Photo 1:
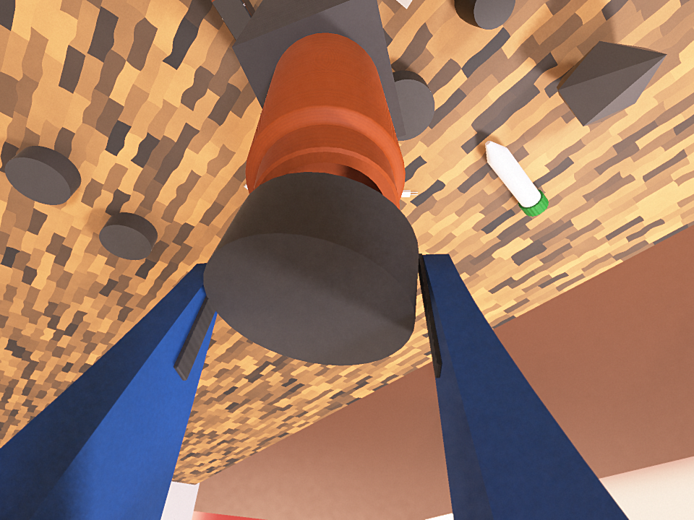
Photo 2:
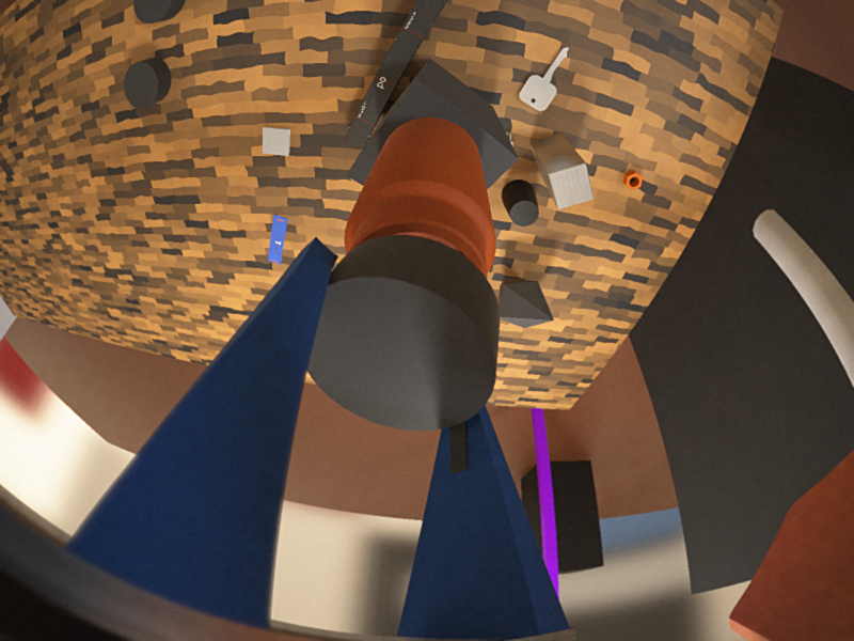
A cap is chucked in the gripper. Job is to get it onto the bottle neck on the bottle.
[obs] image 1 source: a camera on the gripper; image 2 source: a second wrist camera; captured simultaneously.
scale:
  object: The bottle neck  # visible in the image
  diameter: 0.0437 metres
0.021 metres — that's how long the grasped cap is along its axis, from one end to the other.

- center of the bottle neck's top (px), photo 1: (326, 217)
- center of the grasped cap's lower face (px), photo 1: (326, 250)
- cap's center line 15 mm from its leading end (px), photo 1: (313, 293)
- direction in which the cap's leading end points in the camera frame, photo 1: [0.17, -0.72, 0.68]
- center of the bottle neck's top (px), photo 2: (415, 282)
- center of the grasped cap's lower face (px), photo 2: (410, 316)
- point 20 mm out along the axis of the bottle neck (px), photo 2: (409, 331)
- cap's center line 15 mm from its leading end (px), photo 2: (396, 352)
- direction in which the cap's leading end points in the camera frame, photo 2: [0.20, -0.60, 0.78]
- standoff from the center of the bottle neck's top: 14.0 mm
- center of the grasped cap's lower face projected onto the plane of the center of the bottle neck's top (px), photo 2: (414, 282)
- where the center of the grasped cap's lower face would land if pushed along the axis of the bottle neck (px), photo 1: (326, 217)

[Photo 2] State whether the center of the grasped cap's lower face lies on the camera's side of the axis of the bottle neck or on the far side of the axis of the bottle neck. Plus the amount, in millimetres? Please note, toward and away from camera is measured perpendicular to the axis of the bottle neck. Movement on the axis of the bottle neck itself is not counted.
0.2 mm to the far side

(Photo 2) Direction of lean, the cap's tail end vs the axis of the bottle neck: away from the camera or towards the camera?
towards

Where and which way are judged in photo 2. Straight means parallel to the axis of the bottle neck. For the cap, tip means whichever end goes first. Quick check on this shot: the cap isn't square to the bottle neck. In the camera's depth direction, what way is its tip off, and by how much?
Away from the camera, 8°

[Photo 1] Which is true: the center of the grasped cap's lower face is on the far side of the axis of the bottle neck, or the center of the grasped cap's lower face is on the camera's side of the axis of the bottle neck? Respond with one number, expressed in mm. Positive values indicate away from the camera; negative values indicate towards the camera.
0.1
